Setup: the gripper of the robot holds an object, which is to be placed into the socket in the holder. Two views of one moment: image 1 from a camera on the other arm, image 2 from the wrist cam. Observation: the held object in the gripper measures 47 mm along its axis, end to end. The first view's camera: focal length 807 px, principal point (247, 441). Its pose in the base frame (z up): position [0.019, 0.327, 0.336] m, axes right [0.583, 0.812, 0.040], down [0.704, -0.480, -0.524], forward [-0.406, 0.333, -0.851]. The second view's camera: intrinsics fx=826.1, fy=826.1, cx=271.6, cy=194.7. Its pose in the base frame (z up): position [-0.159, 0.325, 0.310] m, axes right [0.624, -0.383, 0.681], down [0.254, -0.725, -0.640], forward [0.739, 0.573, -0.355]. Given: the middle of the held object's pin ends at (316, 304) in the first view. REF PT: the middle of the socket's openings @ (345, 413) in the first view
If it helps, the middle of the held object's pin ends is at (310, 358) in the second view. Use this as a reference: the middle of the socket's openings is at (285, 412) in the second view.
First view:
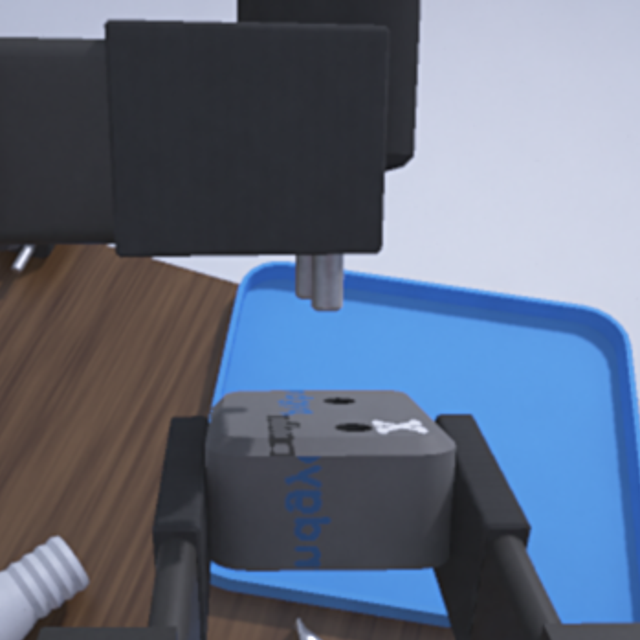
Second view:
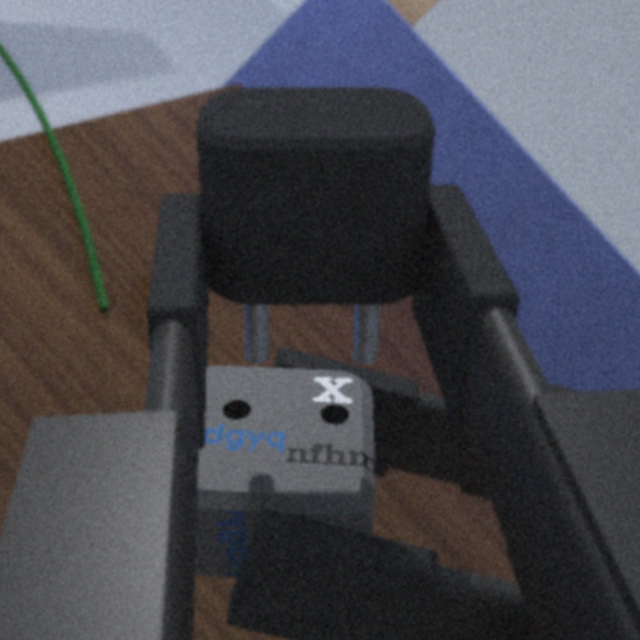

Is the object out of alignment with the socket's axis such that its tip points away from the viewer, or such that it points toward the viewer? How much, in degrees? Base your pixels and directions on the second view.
0°
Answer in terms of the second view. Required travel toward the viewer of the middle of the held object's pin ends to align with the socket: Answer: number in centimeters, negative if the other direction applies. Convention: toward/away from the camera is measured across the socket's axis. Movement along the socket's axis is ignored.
-0.56
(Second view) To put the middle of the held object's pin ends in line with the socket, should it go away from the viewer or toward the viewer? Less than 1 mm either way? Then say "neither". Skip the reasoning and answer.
Away
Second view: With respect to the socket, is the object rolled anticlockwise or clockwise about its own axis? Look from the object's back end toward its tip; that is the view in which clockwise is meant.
Anticlockwise
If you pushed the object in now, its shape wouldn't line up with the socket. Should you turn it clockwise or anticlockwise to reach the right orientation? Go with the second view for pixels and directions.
Turn it clockwise.
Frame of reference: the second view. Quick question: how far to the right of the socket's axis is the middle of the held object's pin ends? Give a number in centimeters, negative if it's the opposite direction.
0.46
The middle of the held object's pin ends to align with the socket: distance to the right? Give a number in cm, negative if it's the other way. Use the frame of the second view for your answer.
-0.46
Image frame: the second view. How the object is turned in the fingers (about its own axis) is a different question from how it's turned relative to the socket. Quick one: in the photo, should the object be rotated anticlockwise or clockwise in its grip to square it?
It should be rotated anticlockwise in its grip.
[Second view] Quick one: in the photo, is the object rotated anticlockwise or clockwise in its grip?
It's rotated clockwise in its grip.
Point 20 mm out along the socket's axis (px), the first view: (348, 287)
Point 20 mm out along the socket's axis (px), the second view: (285, 329)
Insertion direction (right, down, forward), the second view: [0.01, 0.88, 0.47]
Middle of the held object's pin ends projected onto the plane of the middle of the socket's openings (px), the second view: (309, 433)
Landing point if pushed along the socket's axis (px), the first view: (315, 420)
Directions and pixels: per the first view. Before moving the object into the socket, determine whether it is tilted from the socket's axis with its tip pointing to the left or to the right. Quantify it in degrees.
0°
